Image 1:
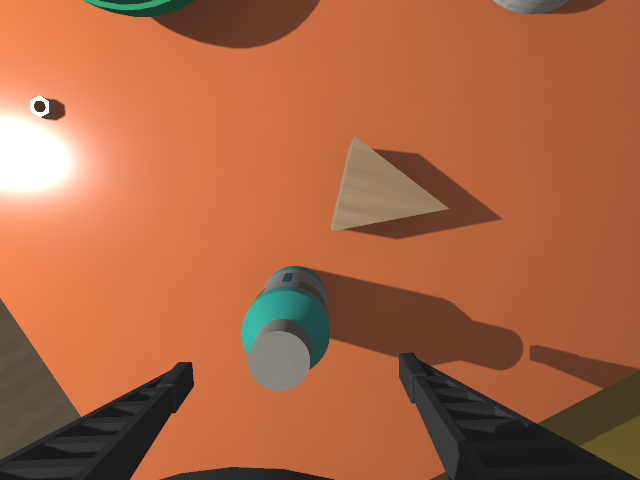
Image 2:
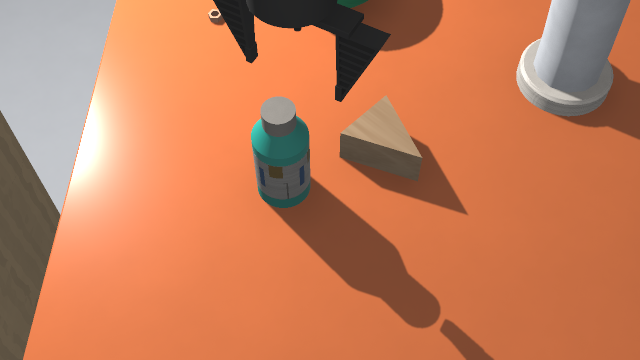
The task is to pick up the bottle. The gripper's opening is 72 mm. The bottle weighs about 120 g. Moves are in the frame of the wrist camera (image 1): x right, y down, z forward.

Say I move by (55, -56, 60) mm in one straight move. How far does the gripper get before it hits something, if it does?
All the way
